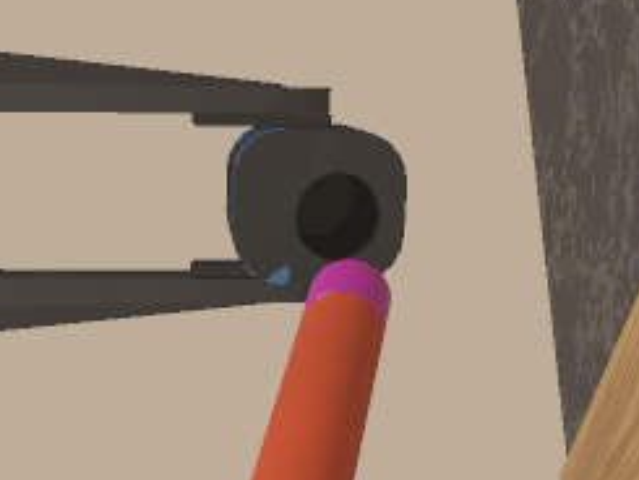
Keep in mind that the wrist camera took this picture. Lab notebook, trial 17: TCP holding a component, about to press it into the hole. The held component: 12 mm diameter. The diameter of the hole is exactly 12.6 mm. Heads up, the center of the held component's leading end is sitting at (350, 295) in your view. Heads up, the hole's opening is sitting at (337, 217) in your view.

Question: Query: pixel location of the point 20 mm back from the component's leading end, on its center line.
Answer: (333, 360)
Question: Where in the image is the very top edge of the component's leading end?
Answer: (351, 263)
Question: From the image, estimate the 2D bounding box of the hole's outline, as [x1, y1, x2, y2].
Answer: [295, 173, 380, 260]
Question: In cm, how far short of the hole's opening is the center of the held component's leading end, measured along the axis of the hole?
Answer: Hard to tell from nearly end-on: roughly 0.00 to 1.60 cm. A side view would help.
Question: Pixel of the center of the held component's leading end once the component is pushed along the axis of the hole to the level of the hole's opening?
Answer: (345, 288)
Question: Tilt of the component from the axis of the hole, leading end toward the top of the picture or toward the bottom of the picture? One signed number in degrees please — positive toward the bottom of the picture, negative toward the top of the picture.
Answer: -18
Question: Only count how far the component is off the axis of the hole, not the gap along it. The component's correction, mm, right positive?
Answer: -1.6 mm
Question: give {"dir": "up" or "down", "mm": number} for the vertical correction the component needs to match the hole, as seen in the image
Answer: {"dir": "up", "mm": 10.4}
